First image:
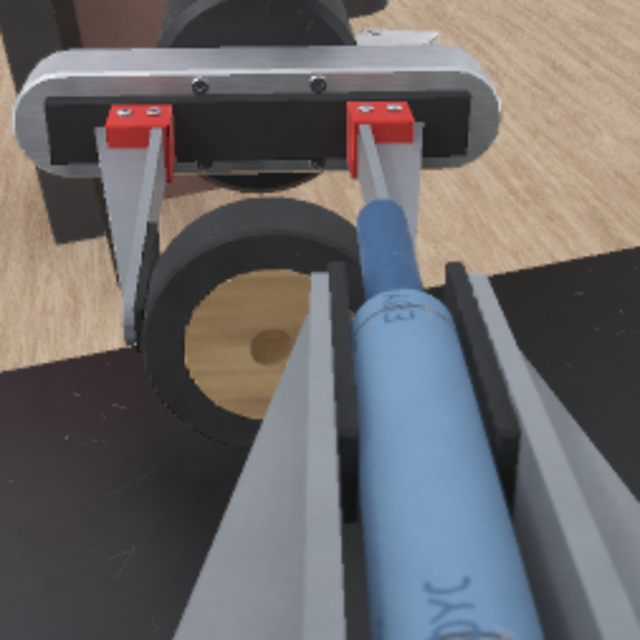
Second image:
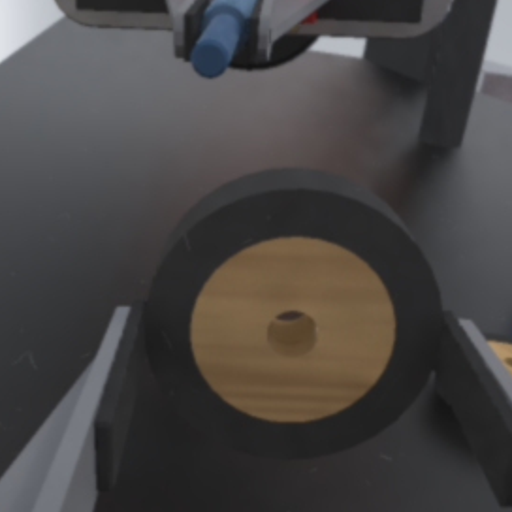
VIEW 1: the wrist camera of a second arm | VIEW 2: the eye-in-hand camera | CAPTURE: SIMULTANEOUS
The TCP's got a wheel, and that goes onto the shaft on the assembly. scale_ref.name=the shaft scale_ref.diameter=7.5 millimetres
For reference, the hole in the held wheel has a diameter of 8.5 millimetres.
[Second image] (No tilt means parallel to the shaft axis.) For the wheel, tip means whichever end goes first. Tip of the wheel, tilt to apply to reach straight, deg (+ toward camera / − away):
5°
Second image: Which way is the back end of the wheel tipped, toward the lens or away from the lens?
Toward the lens
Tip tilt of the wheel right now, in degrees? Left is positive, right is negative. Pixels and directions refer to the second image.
+3°
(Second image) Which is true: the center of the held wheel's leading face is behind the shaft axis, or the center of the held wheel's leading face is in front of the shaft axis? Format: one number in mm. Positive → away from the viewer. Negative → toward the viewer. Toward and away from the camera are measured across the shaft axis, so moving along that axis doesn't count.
33.9
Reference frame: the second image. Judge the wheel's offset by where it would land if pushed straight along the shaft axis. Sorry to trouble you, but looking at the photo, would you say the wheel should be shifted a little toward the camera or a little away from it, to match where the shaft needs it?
toward
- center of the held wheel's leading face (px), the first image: [272, 348]
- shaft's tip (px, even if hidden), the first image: [381, 220]
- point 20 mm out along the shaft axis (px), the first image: [373, 178]
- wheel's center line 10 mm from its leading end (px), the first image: [270, 320]
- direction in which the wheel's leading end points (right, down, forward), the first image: [0.06, 0.47, -0.88]
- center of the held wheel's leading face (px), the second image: [287, 299]
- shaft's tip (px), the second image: [209, 59]
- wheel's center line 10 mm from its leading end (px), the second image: [290, 322]
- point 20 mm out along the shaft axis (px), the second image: [198, 81]
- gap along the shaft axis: 28.8 mm
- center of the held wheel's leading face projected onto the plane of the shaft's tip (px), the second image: [288, 238]
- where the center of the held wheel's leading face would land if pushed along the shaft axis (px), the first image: [266, 430]
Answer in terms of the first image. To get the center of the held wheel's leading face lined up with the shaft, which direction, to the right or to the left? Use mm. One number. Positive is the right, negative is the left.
18.6
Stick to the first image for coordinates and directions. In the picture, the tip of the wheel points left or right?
right
